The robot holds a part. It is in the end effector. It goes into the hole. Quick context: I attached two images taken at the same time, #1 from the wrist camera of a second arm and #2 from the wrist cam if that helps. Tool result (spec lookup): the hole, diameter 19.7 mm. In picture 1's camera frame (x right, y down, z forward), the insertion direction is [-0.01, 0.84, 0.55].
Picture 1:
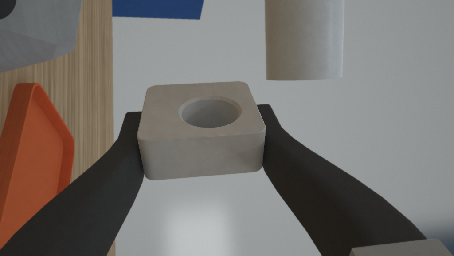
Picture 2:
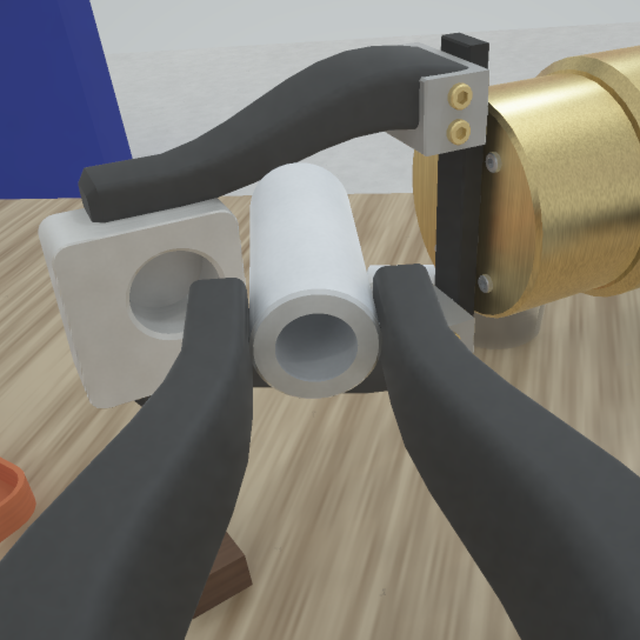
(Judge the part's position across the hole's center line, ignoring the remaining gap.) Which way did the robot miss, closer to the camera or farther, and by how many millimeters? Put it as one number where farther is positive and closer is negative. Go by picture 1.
-16 mm
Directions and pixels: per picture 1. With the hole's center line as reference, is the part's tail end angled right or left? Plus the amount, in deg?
Left, 5°
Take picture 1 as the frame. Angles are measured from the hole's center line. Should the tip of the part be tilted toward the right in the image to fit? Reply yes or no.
no
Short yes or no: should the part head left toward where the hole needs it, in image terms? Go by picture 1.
Yes
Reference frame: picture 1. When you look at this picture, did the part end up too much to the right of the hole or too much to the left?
right
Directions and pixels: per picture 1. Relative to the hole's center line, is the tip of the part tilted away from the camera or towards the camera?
Towards
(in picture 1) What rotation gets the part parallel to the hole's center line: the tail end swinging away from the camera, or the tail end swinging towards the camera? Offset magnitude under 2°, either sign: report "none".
Towards
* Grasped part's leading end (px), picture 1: [303, 77]
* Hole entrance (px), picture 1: [210, 110]
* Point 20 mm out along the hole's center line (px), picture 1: [208, 53]
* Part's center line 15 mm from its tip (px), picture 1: [303, 15]
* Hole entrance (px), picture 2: [177, 295]
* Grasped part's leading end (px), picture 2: [300, 209]
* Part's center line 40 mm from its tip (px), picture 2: [313, 323]
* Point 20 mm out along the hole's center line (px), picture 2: [208, 340]
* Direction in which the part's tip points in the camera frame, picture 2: [-0.14, -0.55, 0.83]
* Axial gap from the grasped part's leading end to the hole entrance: 0.020 m
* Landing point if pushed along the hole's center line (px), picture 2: [260, 175]
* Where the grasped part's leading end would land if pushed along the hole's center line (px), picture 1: [292, 141]
